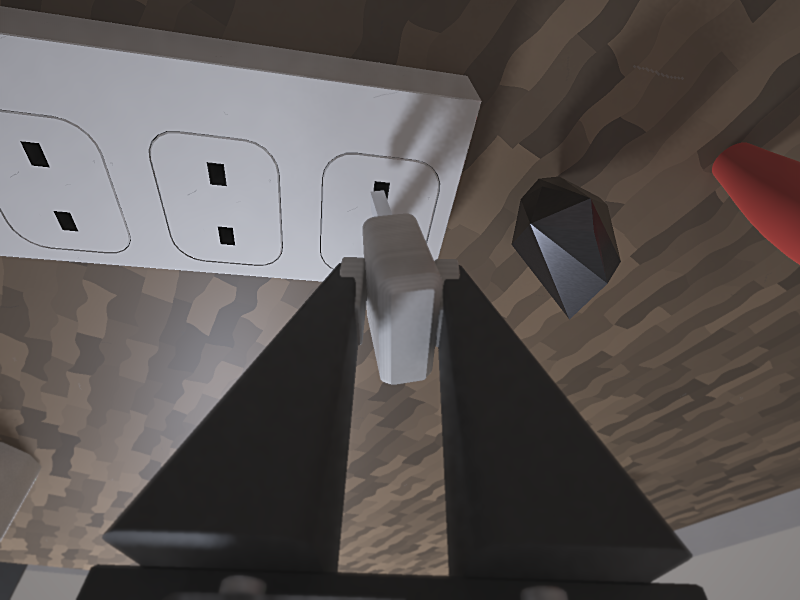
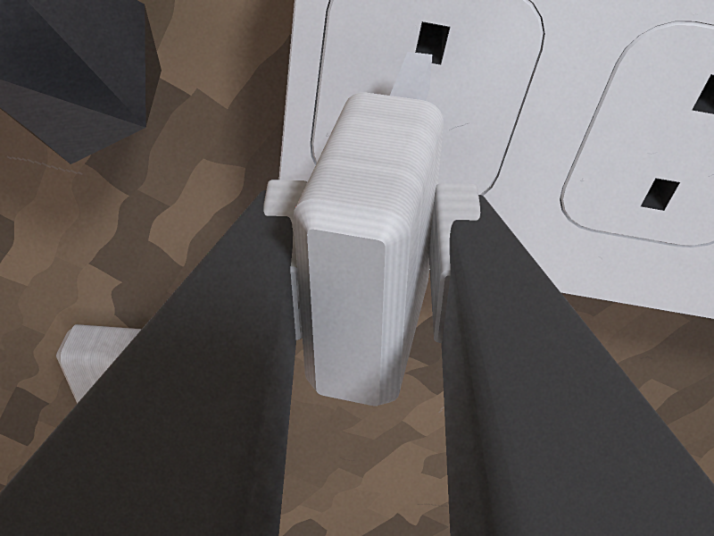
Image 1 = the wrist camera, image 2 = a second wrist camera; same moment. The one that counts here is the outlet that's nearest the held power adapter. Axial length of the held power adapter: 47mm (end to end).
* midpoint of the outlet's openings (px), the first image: [376, 222]
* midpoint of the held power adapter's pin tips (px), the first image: [377, 231]
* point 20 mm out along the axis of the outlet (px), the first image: [377, 259]
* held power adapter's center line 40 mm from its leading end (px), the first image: [404, 320]
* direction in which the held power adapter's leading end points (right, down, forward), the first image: [-0.19, -0.69, 0.70]
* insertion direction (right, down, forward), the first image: [-0.04, -0.70, 0.71]
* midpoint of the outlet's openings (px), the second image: [418, 99]
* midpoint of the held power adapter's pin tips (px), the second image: [415, 126]
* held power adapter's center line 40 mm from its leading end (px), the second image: [360, 288]
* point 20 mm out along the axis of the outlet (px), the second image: [413, 167]
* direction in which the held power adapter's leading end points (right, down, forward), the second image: [0.24, -0.68, 0.69]
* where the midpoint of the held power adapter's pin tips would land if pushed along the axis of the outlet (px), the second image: [417, 105]
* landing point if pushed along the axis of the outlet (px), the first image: [377, 219]
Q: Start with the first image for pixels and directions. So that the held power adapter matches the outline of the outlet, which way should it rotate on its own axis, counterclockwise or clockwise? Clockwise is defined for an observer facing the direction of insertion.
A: clockwise
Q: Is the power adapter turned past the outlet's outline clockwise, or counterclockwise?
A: counterclockwise
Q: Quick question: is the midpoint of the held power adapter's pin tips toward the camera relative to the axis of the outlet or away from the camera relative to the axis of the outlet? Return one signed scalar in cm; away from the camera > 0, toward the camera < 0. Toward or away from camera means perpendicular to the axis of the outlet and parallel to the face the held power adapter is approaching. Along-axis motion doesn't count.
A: -0.12
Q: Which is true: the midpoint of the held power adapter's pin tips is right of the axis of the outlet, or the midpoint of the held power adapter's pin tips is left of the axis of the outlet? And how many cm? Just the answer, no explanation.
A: right, 0.02 cm
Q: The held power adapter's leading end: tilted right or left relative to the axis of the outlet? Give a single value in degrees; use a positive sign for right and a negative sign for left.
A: -8
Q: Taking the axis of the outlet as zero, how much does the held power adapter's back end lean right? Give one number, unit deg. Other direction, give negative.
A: 8
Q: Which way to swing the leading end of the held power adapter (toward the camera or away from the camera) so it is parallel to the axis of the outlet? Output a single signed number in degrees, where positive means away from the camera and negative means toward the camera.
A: 0
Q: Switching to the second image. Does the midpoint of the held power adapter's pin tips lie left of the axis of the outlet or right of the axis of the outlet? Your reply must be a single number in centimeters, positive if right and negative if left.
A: -0.02
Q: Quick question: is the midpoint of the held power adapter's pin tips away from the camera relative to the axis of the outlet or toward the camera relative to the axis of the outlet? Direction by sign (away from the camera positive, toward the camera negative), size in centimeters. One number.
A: 0.12
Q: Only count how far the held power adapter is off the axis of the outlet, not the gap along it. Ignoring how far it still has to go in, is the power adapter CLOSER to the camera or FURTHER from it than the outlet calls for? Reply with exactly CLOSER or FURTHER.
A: FURTHER
